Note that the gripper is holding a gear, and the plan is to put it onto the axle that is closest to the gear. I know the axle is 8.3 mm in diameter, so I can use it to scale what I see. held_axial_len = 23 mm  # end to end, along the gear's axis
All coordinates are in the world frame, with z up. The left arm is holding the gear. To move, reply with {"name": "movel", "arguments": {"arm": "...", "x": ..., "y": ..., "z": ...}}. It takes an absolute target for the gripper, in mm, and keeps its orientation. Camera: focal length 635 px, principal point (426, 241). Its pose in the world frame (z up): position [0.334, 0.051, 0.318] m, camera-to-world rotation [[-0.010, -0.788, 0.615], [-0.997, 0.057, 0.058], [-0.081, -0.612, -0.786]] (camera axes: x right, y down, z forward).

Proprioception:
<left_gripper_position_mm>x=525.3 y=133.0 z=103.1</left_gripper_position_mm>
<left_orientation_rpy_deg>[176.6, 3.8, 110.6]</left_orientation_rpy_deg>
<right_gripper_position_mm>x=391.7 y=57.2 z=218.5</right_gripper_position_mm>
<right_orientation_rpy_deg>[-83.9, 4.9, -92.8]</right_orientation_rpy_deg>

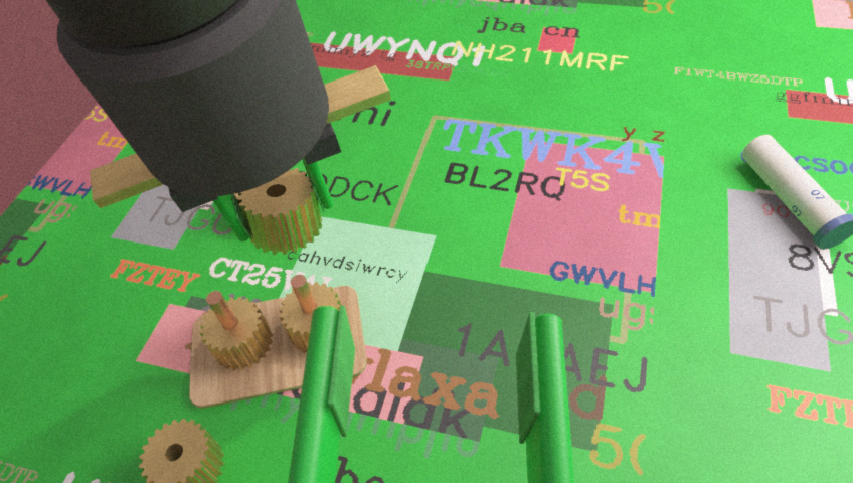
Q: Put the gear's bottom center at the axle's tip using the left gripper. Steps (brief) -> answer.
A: Now at x=525.3 y=133.0 z=103.1
Move by x=-1.4 y=4.1 z=-41.3
x: 525.3 - 1.4 = 523.9
y: 133.0 + 4.1 = 137.1
z: 103.1 - 41.3 = 61.8
Answer: {"name": "movel", "arguments": {"arm": "left", "x": 523.9, "y": 137.1, "z": 61.8}}
